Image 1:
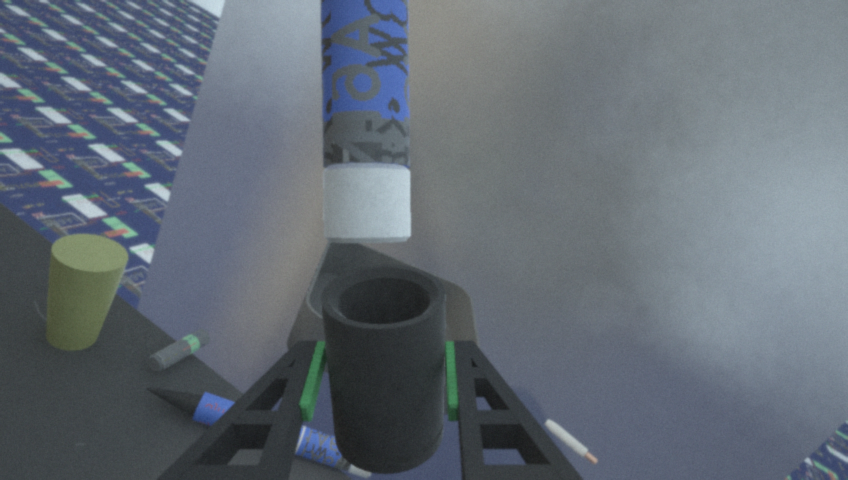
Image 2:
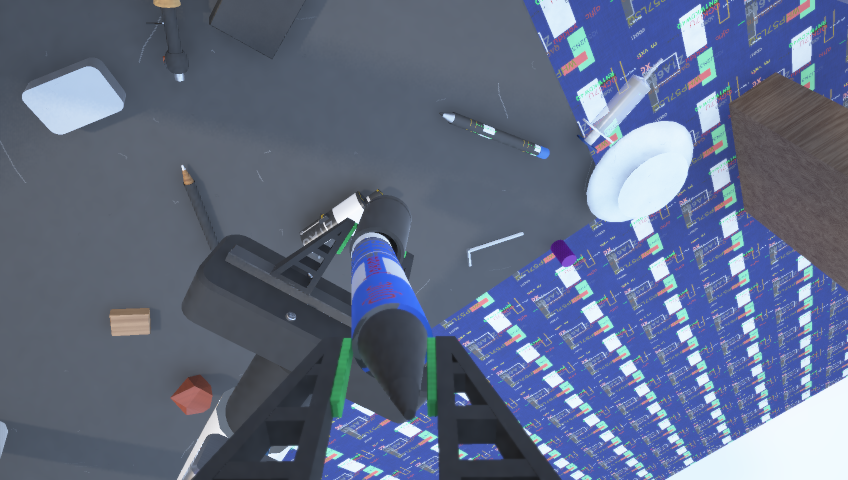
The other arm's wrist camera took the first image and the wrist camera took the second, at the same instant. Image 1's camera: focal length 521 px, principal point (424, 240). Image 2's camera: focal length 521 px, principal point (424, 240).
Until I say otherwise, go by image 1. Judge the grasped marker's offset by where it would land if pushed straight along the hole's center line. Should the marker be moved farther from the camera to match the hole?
No
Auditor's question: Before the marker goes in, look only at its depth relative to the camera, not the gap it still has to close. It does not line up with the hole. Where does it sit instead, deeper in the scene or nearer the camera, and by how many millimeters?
Deeper in the scene, 4.4 mm
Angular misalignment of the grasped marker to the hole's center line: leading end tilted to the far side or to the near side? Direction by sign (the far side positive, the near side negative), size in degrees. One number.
-23
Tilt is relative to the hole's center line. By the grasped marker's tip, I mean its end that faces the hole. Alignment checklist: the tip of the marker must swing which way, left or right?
right
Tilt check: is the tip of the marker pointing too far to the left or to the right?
left
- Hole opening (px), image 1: (383, 293)
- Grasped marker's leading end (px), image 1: (367, 241)
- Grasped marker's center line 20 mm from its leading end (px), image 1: (366, 138)
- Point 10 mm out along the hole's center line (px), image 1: (381, 247)
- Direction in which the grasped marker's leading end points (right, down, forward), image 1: [0.01, 1.00, 0.04]
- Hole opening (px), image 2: (376, 252)
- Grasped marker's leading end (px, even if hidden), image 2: (371, 252)
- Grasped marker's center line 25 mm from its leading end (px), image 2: (374, 263)
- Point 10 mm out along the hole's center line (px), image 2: (373, 263)
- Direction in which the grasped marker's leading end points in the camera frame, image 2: [-0.14, -0.14, 0.98]
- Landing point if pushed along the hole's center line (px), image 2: (375, 241)
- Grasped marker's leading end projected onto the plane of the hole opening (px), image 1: (369, 282)
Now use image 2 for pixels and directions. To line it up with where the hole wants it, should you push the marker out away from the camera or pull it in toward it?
Push out
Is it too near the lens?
Yes
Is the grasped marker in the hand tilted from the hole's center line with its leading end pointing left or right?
Left
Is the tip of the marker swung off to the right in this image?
No.
